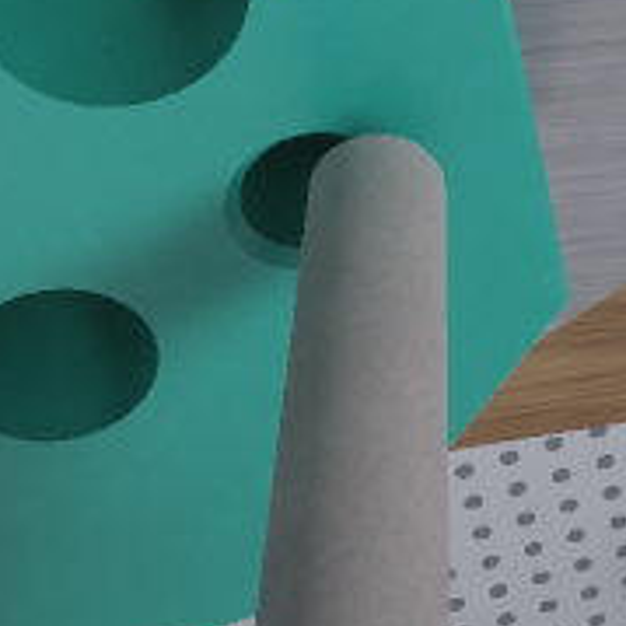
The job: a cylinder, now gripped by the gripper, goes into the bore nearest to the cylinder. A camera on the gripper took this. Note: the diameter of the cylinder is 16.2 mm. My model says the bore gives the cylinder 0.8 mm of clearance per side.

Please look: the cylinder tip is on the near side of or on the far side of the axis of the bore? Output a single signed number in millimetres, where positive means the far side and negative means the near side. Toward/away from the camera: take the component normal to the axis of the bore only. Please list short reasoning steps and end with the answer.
Leading end at (377, 186), bore at (312, 201)
Gap along the axis ≈ 4.4 mm
Pushed straight in, it lands at (374, 160)
Its miss has a component of 32.1 px to the near side
Scale that way ≈ 6.47 px/mm
Offset = 32.1 / 6.47 = 5.0 mm
Answer: -5.0
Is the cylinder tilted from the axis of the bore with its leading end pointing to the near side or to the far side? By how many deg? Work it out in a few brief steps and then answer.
Leading end at (377, 186)
50 mm back along its center line: (354, 598)
If it were straight, that would be at (424, 609)
The difference has a component of 19.8 px to the near side
At about 8.05 px/mm, that's 19.8 / 8.05 = 2.5 mm
Its tail end leans asin(2.5 / 50) = 3° that way, so its leading end points to the far side
Answer: far side, 3 deg
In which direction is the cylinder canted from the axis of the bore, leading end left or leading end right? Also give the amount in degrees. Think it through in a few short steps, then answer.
Leading end at (377, 186)
50 mm back along its center line: (354, 598)
If it were straight, that would be at (424, 609)
The difference has a component of 70.1 px left
At about 11.92 px/mm, that's 70.1 / 11.92 = 5.9 mm
Its tail end leans asin(5.9 / 50) = 7° that way, so its leading end points right
Answer: right, 7 deg
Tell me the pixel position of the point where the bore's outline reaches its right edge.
(384, 191)
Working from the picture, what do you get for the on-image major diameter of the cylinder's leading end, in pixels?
122 px
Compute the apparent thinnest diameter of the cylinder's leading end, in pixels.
100 px
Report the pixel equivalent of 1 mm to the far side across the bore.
6.4
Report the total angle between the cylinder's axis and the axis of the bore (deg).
7 deg
